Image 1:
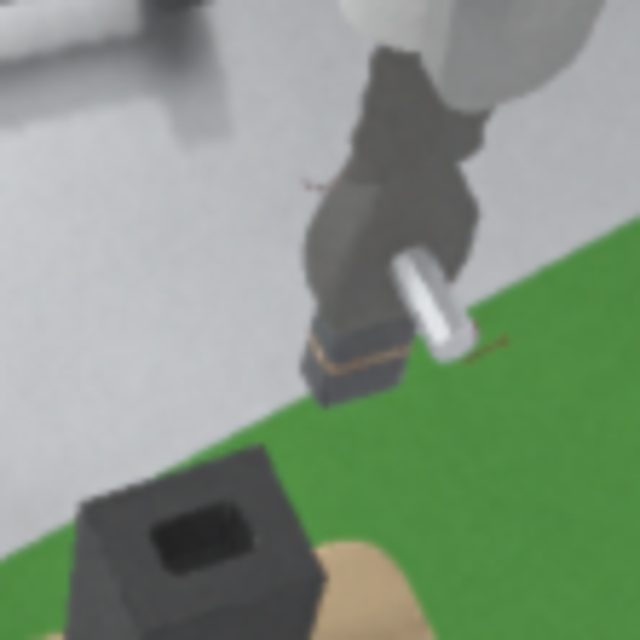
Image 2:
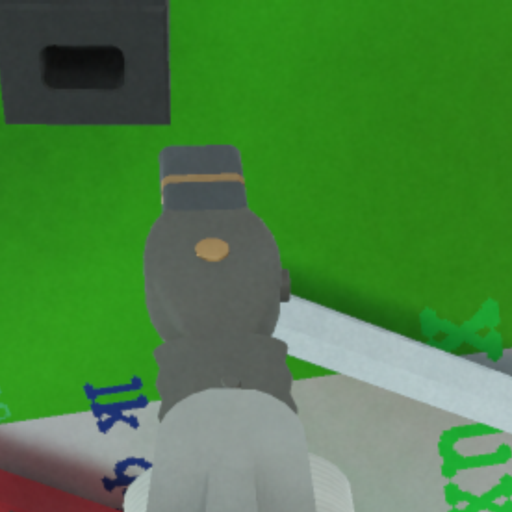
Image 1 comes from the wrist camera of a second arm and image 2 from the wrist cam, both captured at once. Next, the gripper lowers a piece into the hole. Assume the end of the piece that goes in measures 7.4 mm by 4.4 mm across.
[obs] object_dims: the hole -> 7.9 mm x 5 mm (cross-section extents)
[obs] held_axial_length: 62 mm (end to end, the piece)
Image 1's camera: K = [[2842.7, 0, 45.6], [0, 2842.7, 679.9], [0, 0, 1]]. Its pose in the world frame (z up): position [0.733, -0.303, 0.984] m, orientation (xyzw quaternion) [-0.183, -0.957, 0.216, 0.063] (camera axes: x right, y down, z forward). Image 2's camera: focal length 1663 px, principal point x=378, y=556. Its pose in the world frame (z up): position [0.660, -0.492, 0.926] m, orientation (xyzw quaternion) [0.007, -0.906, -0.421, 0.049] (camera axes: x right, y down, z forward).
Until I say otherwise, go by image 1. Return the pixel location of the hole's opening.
x=203, y=537

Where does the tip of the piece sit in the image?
x=349, y=377

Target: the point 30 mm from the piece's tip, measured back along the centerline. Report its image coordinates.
x=423, y=119

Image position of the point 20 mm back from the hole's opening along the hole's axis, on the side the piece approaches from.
x=227, y=408

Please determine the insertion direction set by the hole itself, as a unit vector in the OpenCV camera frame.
[-0.04, 0.44, 0.90]

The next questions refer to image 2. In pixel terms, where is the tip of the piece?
x=199, y=165

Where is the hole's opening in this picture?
x=83, y=69

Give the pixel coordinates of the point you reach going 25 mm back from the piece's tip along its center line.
x=220, y=341

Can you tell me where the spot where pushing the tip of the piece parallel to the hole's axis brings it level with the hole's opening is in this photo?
x=197, y=60

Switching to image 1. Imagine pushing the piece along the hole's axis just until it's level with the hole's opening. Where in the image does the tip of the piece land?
x=321, y=485

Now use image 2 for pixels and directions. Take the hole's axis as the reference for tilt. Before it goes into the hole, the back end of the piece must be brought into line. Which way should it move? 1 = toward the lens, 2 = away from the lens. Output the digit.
2

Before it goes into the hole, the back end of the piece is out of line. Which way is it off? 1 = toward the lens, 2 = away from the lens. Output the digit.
1

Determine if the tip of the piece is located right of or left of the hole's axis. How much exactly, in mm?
Right, 11.0 mm

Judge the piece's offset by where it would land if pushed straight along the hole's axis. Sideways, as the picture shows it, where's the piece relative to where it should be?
Too far right

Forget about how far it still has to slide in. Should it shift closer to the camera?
No

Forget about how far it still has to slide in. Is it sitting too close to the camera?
Yes

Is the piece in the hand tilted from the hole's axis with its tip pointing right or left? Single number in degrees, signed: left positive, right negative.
+3

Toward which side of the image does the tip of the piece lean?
Left

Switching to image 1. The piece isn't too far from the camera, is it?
Yes, it is.
